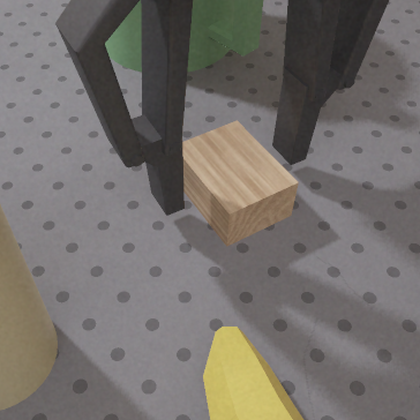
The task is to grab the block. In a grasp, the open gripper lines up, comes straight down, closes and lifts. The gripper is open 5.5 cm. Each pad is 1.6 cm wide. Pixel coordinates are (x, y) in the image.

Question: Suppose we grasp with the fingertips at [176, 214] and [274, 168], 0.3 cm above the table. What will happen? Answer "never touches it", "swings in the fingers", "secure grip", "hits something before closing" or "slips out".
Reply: secure grip
